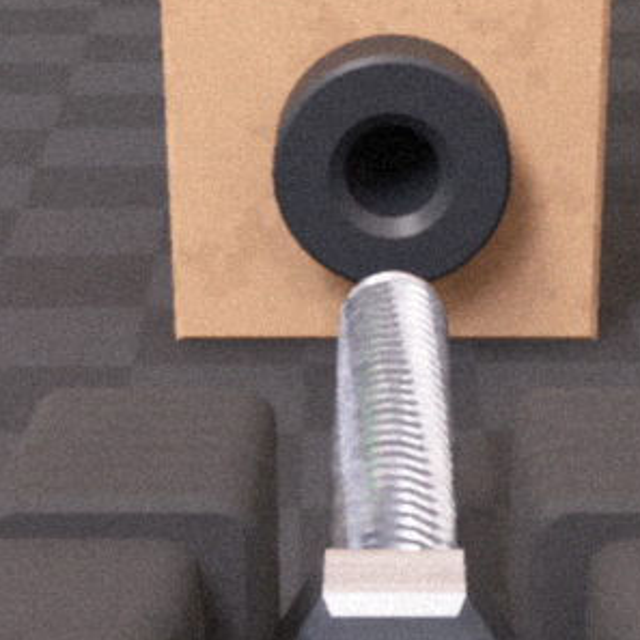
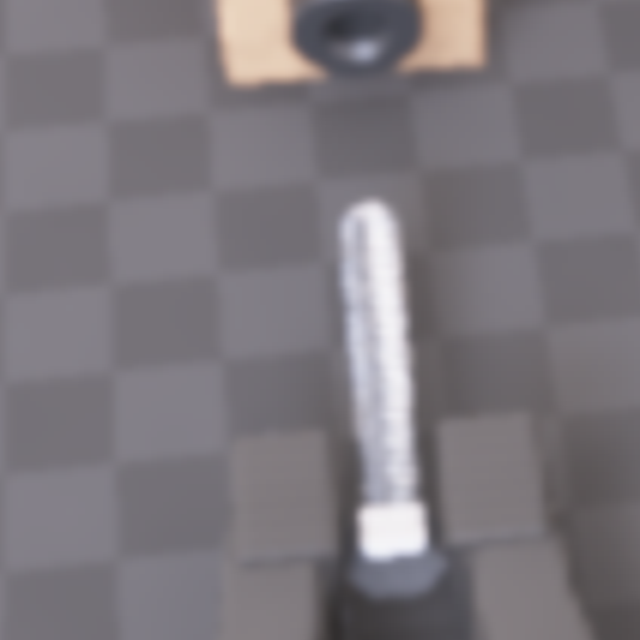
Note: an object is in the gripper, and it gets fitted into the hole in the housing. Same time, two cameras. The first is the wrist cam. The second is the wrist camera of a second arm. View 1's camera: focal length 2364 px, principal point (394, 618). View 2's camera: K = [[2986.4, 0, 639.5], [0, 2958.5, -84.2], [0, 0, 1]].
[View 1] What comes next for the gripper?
It's lined up and straight, so push it straight in.
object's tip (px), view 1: (393, 321)
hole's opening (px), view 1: (392, 176)
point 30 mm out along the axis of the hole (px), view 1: (392, 343)
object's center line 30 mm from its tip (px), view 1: (393, 563)
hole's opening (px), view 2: (356, 34)
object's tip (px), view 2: (370, 222)
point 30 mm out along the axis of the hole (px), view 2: (372, 248)
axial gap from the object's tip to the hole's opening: 26.5 mm
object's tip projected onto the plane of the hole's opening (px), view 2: (357, 34)
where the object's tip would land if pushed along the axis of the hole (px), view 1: (393, 176)
